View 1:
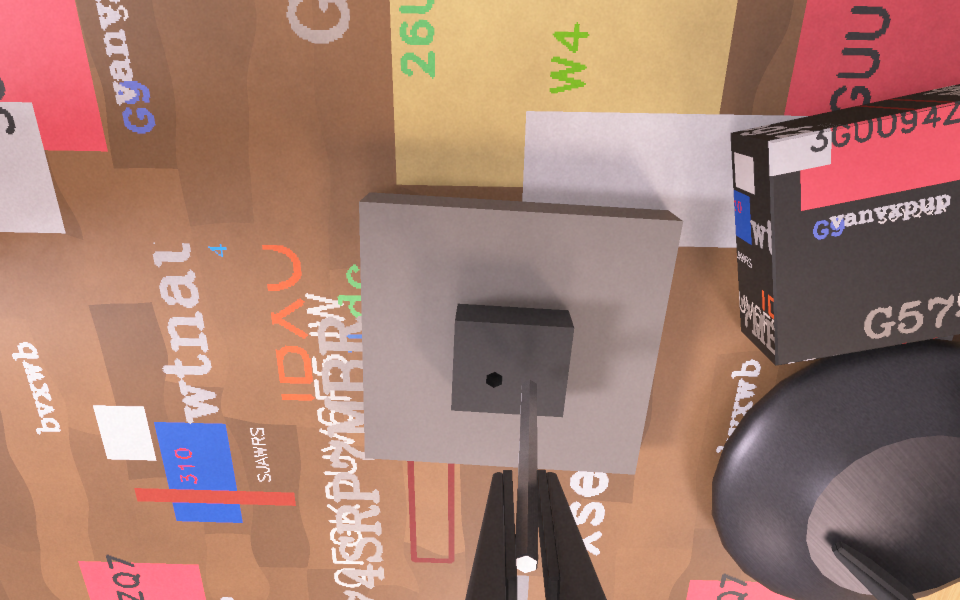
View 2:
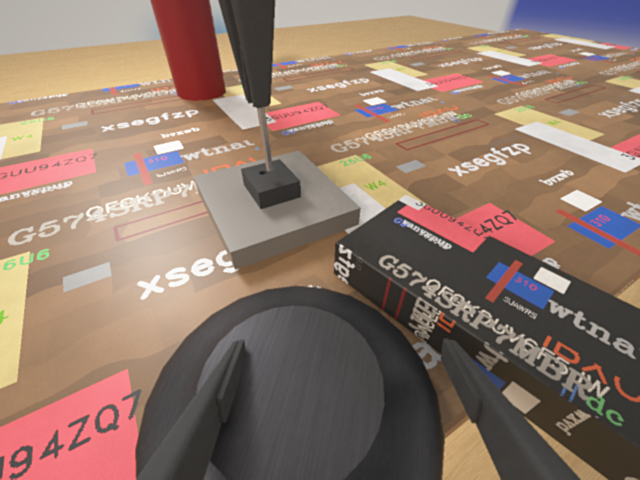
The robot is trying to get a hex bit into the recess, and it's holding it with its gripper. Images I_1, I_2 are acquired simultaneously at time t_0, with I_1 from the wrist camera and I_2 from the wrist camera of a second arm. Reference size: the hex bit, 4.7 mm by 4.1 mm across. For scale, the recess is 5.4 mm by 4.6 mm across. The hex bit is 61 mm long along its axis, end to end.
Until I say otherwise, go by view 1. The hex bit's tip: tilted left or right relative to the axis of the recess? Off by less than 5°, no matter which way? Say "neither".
neither
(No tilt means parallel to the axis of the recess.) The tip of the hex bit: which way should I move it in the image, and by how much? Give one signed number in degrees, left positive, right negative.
4°
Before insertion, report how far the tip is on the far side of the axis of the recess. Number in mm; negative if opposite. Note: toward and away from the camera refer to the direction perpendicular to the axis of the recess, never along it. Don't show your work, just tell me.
-0.9
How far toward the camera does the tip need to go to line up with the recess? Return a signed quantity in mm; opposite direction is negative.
-0.9
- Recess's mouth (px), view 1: [494, 379]
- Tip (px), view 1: [529, 386]
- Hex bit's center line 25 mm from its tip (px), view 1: [528, 441]
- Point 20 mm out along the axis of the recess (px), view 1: [494, 418]
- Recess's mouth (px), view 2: [262, 172]
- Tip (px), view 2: [270, 170]
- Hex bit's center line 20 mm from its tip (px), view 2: [265, 139]
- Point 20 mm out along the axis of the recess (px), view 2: [258, 144]
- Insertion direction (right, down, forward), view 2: [0.00, 0.73, 0.68]
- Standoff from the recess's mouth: 6.3 mm
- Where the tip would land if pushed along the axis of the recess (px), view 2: [271, 178]
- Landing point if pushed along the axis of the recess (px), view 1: [527, 375]
